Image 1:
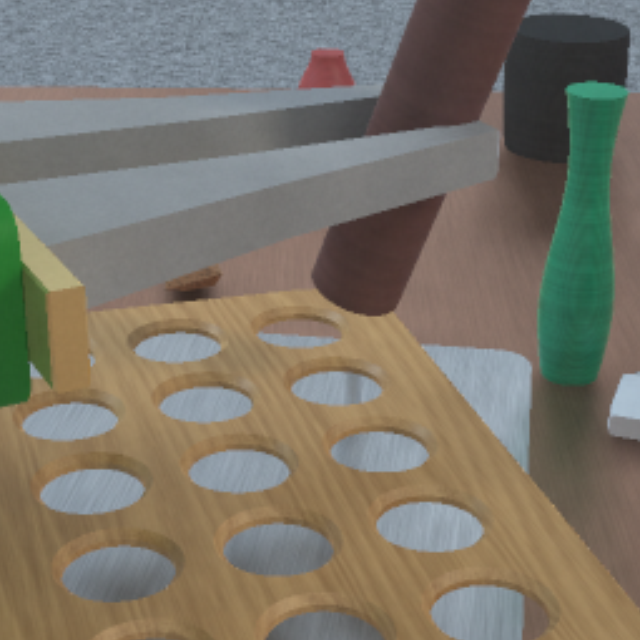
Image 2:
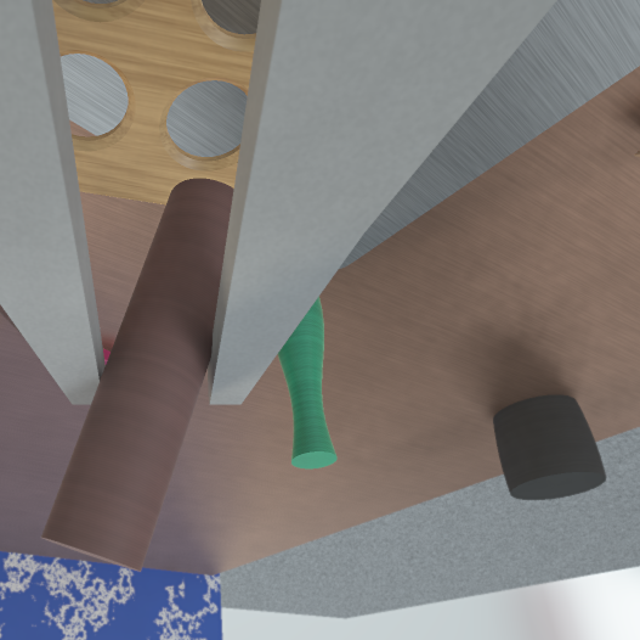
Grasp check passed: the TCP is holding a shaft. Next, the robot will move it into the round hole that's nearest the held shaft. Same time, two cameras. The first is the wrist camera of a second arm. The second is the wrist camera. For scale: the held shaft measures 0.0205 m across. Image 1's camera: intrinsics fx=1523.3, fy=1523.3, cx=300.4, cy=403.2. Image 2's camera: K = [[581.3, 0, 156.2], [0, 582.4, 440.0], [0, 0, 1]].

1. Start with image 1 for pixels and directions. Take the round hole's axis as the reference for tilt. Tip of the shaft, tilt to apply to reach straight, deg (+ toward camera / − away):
12°
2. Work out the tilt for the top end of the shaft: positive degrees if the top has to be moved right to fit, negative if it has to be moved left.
-17°
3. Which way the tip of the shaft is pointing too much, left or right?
It points too much to the left.
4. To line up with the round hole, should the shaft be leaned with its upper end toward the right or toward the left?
Its upper end should be leaned toward the left.
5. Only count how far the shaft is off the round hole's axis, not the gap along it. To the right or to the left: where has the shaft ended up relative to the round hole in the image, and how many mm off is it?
To the right, 3.7 mm
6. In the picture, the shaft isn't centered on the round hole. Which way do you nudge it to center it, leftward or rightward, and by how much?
Leftward, 3.7 mm
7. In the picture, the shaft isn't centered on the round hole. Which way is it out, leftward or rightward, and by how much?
Rightward, 3.7 mm
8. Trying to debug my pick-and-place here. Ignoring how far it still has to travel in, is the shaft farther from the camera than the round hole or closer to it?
Farther
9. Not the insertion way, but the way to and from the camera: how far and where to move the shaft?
1.8 mm closer to the camera
